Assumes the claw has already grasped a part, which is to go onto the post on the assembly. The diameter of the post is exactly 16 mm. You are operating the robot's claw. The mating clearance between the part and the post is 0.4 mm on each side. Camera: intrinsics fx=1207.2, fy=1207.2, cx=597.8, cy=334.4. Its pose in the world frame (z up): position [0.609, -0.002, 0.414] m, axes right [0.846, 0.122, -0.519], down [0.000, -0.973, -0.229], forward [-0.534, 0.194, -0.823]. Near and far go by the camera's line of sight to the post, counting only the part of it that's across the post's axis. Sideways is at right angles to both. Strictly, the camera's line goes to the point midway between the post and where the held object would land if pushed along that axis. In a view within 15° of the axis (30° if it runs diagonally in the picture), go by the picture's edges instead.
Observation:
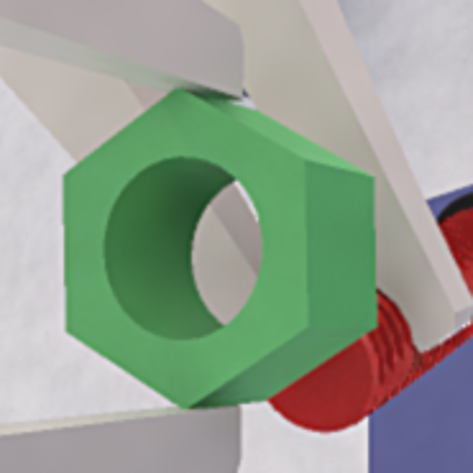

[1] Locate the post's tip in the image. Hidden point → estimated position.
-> (311, 368)
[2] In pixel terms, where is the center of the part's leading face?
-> (262, 256)
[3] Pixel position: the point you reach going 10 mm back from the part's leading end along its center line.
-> (204, 250)
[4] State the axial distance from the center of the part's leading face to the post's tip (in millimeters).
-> 4.2 mm
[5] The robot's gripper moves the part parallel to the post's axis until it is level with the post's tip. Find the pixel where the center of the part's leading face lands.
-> (284, 247)
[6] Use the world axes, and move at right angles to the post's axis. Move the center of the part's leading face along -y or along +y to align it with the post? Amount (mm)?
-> -y, 11.5 mm
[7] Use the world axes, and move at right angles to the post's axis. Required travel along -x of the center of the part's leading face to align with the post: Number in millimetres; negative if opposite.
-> 0.0
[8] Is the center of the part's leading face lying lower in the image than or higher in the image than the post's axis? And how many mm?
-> higher, 12.6 mm
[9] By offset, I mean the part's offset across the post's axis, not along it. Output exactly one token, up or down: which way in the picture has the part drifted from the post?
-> up
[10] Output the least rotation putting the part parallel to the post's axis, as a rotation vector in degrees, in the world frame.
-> [16, 0, -4]
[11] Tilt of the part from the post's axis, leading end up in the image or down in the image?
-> down
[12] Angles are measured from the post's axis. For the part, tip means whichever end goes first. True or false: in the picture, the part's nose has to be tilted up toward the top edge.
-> True
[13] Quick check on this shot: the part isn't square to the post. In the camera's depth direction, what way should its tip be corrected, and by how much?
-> Toward the camera, 7°
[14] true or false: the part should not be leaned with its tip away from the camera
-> true
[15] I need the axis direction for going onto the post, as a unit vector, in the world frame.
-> [-0.25, 0.49, -0.83]
